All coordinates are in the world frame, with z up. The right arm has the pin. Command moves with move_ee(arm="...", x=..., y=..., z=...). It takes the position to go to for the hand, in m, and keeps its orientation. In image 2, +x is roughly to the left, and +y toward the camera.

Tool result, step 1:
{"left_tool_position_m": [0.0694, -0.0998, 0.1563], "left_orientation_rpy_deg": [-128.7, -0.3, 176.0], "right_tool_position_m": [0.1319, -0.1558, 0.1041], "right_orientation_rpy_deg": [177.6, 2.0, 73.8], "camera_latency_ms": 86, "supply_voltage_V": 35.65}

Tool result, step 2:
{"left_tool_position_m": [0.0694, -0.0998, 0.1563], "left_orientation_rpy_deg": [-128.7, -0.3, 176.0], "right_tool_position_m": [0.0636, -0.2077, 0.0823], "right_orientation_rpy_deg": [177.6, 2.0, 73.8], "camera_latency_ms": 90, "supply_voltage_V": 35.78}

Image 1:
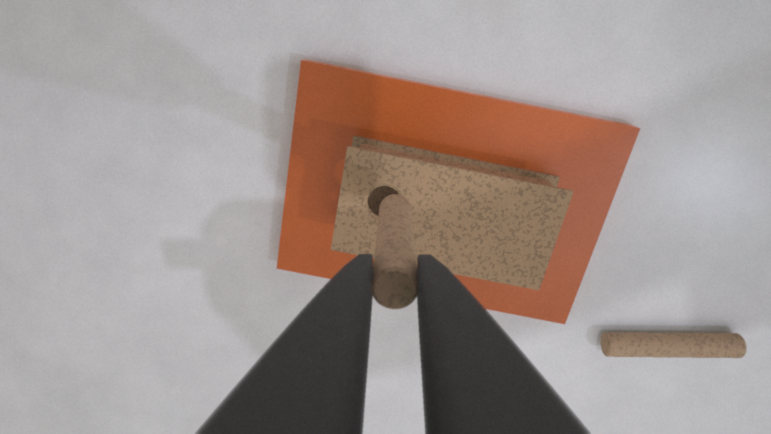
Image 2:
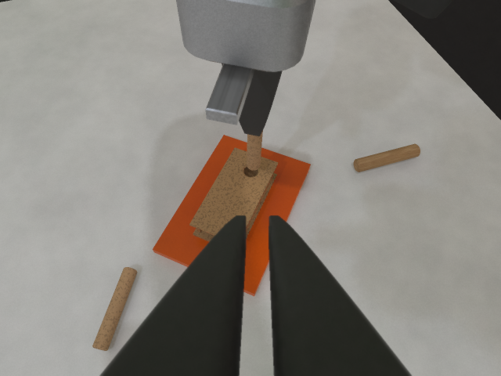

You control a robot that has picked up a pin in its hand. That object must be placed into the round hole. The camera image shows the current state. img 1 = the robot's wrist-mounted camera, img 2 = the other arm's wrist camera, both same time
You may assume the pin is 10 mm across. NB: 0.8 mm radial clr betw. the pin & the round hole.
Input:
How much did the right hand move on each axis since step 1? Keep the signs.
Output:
[-0.0683, -0.0519, -0.0218]
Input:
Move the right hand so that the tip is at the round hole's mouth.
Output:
move_ee(arm="right", x=0.0651, y=-0.2126, z=0.0690)
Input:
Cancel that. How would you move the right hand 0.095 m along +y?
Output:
move_ee(arm="right", x=0.0636, y=-0.1127, z=0.0823)
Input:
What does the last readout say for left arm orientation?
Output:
[-128.7, -0.3, 176.0]
